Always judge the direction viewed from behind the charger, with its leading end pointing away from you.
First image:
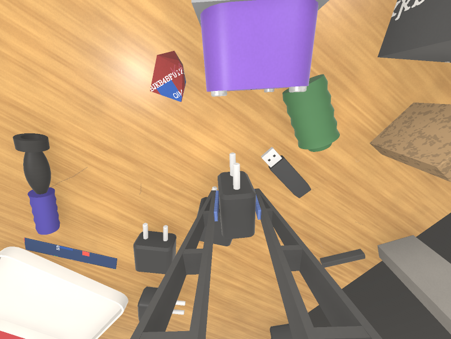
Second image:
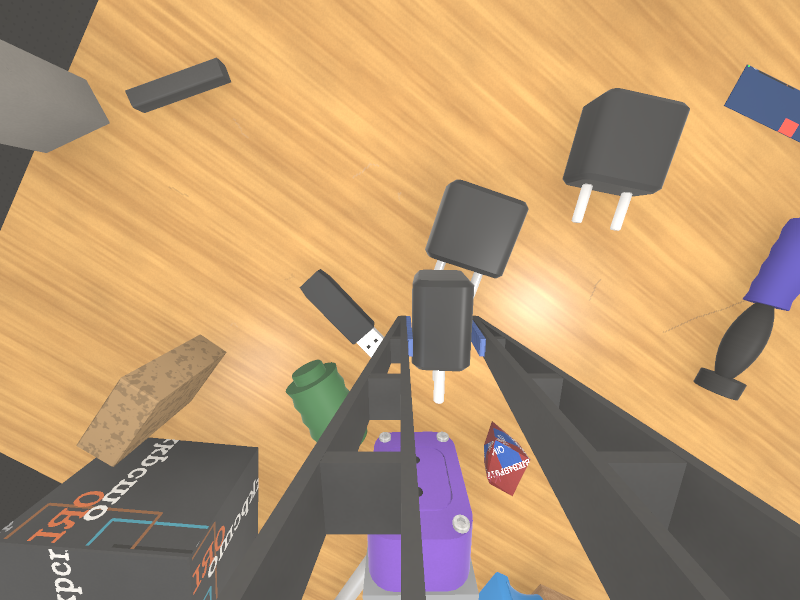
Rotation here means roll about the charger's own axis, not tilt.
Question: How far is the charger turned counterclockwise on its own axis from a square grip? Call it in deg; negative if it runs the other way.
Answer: -4.6

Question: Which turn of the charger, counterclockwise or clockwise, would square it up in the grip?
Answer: Counterclockwise

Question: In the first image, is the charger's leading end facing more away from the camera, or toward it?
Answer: Toward
